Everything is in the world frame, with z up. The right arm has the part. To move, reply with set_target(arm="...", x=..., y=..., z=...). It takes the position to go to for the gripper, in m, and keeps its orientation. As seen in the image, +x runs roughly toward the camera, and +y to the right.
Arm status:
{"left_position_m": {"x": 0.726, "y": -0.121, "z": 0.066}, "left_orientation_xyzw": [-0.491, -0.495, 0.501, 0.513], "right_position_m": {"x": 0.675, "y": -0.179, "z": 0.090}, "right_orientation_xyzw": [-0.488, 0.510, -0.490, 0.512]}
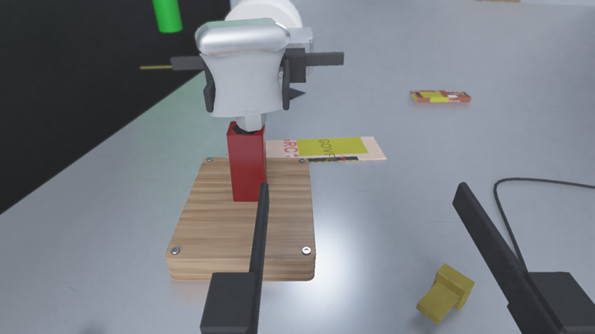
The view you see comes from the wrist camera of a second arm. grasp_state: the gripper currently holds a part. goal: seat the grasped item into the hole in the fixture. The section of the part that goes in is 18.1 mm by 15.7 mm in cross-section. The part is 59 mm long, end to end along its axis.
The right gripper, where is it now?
{"x": 0.675, "y": -0.179, "z": 0.090}

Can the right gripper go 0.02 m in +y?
set_target(arm="right", x=0.675, y=-0.159, z=0.090)

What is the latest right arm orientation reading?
[-0.488, 0.510, -0.490, 0.512]
